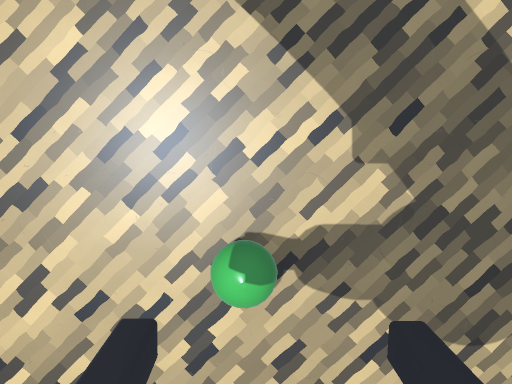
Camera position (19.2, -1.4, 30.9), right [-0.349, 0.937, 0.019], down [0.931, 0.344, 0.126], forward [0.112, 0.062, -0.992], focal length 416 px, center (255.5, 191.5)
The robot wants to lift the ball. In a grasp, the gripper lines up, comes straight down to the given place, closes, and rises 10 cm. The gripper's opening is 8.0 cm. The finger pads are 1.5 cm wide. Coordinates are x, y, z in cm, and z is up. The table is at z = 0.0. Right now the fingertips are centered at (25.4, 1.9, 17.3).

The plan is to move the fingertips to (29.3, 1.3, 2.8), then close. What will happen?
It's held firmly, and lifts cleanly.

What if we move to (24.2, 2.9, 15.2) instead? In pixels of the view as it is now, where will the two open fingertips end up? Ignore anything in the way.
(203, 294) and (405, 297)

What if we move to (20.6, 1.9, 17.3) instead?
(204, 210) and (442, 214)

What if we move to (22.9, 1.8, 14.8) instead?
(189, 252) and (388, 255)

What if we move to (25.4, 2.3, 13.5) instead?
(184, 301) and (367, 303)

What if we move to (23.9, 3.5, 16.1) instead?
(218, 301) and (430, 303)

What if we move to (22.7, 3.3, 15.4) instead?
(225, 265) and (431, 267)
